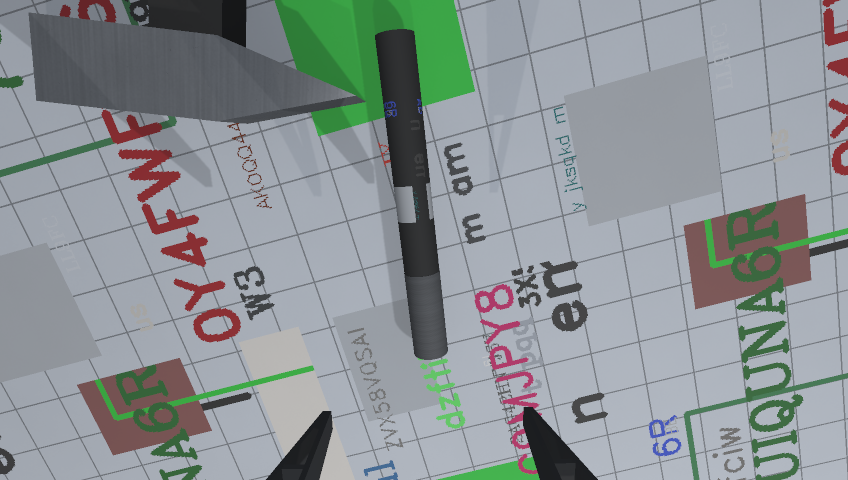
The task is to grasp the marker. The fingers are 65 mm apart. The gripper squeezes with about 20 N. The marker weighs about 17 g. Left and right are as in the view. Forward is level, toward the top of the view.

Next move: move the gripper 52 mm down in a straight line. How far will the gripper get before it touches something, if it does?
All the way
